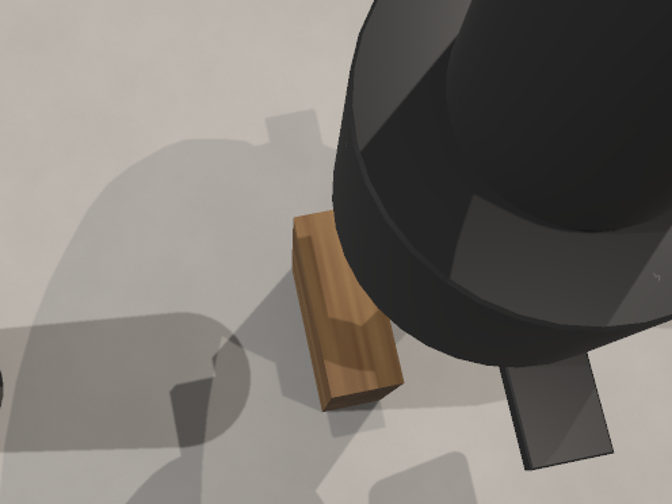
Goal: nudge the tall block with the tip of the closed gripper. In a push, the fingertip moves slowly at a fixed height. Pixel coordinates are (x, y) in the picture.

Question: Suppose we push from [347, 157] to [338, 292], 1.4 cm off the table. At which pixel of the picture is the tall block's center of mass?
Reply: [340, 317]

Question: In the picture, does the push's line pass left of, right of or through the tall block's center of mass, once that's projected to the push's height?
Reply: Through it

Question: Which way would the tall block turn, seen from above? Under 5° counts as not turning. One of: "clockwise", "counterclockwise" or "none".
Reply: none
